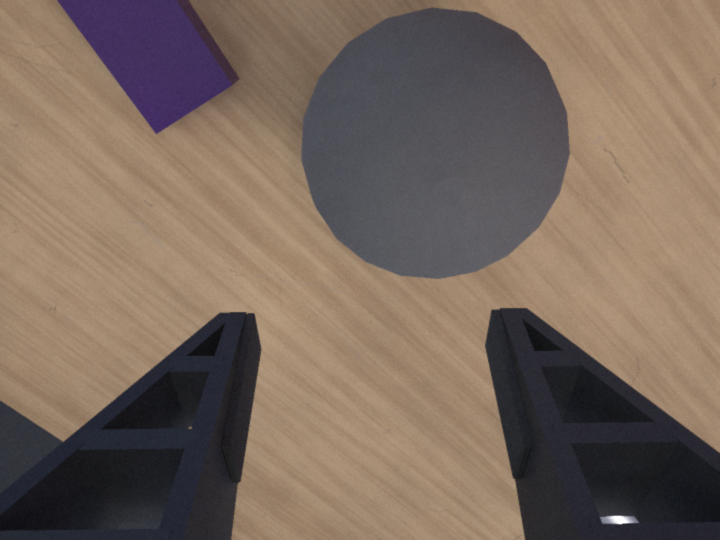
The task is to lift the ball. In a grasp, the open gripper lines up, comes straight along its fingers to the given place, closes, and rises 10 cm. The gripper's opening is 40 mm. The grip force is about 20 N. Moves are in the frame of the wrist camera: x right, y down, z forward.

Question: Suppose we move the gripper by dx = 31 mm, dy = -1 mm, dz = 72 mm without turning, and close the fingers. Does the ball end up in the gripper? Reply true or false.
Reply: false
